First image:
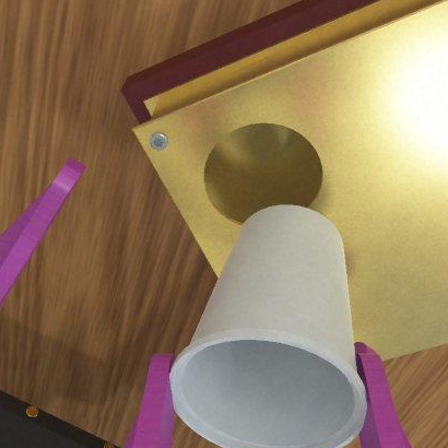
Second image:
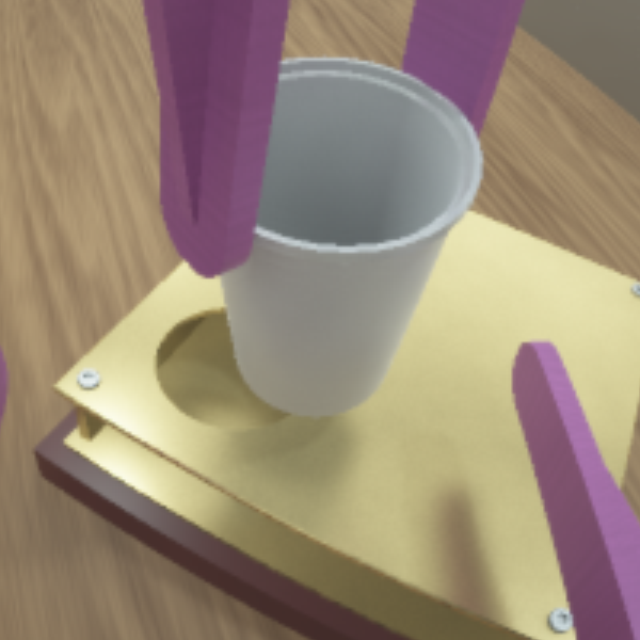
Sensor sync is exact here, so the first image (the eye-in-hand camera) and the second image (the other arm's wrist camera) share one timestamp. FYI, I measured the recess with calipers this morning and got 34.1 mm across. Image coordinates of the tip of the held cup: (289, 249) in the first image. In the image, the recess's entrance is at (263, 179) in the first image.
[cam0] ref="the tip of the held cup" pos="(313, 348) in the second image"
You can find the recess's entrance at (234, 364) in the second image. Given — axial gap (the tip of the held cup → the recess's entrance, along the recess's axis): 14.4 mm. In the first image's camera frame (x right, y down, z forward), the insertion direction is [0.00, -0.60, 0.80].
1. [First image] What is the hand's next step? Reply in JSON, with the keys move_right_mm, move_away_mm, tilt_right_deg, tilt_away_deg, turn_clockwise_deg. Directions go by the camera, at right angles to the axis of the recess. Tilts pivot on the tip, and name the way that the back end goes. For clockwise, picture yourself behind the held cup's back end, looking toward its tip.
{"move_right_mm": -5.9, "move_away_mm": -14.9, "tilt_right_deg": 9, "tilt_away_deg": -2, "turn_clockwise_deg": 0}

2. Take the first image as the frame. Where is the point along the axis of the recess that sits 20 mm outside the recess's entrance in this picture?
(264, 217)

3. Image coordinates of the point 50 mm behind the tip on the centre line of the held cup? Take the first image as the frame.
(266, 396)

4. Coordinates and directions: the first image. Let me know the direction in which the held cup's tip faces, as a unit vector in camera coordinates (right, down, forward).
[0.15, -0.63, 0.76]

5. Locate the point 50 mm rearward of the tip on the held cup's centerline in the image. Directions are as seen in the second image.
(334, 150)

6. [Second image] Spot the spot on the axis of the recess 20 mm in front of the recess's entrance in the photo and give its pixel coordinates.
(241, 298)

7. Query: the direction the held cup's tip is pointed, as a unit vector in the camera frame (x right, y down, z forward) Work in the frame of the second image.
[0.02, 0.68, 0.73]

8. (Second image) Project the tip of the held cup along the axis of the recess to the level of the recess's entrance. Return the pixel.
(303, 393)

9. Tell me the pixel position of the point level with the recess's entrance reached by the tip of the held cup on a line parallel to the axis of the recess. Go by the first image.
(286, 221)

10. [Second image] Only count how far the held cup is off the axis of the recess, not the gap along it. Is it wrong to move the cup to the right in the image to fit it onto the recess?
Yes

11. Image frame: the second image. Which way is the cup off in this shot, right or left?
It's off to the right.
